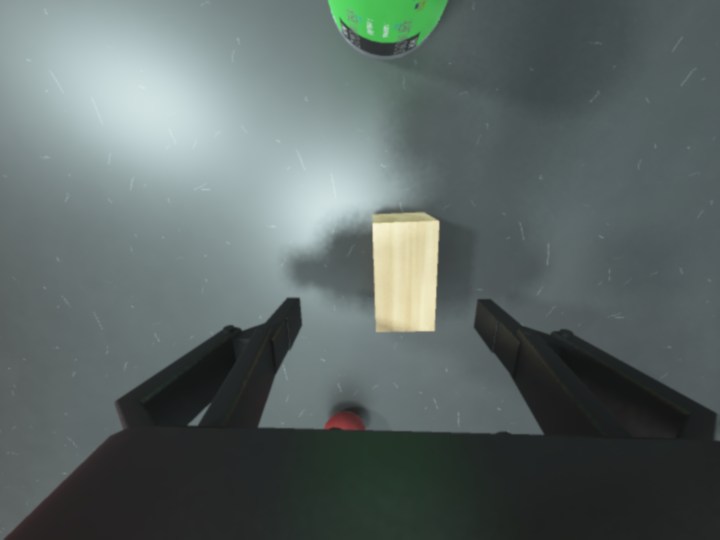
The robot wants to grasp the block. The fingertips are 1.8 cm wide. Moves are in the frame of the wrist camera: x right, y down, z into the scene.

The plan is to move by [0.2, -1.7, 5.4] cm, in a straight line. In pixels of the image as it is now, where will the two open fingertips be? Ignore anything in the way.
[318, 279] and [448, 279]

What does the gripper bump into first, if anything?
The table

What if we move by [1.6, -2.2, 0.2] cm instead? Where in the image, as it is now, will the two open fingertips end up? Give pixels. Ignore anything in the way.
[329, 274] and [502, 275]

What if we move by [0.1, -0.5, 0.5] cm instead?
[304, 302] and [472, 303]

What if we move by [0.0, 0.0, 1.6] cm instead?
[306, 307] and [464, 309]

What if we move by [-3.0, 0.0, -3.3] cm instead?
[222, 322] and [440, 325]

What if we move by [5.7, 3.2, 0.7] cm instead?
[397, 363] and [566, 365]

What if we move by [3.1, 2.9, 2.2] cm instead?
[355, 349] and [508, 352]
